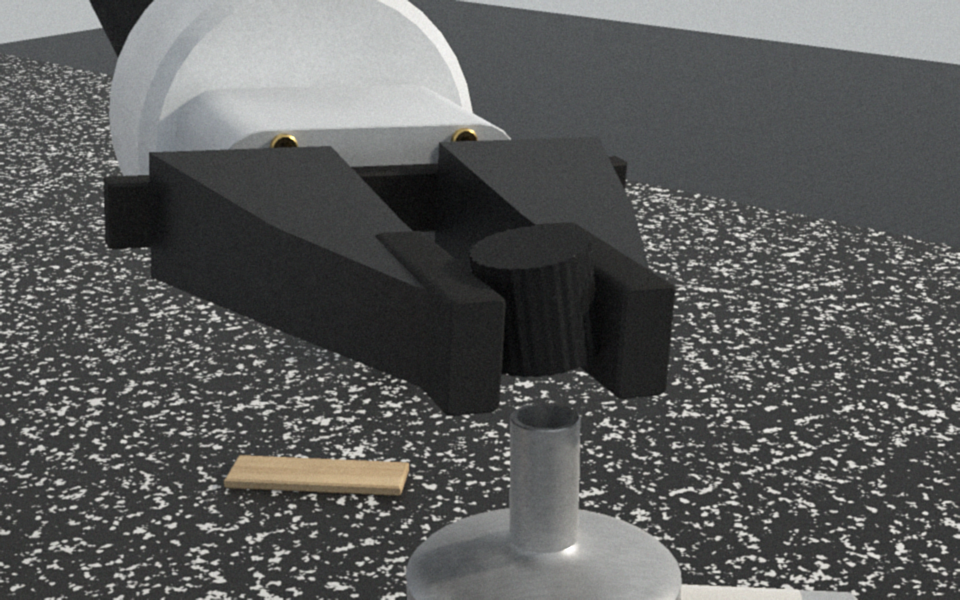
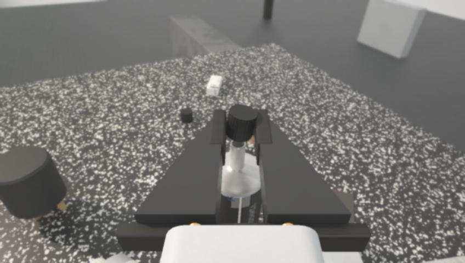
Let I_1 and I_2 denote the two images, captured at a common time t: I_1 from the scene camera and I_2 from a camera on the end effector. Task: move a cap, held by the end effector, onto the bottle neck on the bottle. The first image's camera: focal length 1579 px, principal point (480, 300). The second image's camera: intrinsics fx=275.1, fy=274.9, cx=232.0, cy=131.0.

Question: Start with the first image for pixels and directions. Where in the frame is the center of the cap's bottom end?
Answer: (541, 351)
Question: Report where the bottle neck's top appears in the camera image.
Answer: (545, 416)
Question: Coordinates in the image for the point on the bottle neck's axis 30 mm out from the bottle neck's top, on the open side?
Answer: (547, 213)
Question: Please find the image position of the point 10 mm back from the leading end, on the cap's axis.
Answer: (534, 286)
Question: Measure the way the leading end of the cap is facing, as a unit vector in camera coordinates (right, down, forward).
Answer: [0.12, 0.92, 0.37]
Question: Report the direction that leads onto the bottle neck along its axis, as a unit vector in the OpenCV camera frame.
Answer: [0.00, 0.94, 0.33]
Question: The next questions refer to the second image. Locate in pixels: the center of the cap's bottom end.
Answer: (238, 133)
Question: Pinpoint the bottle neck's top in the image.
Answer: (238, 143)
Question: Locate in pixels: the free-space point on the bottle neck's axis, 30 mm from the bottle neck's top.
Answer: (240, 103)
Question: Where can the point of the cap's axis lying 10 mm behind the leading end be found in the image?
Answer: (241, 120)
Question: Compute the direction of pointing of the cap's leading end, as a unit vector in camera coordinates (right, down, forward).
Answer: [-0.16, 0.78, 0.60]
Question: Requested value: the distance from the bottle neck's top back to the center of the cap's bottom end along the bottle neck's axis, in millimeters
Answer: 9.4
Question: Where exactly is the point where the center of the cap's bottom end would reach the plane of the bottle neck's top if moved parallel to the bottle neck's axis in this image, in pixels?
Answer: (238, 145)
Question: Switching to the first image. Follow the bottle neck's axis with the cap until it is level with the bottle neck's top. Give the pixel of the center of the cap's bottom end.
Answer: (540, 412)
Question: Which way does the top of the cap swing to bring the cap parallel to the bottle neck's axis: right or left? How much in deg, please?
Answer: 7° right
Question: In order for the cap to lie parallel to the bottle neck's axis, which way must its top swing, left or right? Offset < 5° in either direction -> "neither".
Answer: Right
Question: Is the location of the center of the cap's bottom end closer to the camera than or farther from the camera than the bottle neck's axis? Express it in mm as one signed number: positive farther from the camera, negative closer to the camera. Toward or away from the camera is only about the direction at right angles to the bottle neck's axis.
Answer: 1.4
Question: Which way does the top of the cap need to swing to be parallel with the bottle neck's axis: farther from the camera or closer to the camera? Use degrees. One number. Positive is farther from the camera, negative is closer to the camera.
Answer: 3
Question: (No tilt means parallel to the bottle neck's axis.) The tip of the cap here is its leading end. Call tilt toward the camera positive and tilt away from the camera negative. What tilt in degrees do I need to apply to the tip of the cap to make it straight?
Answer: +3°
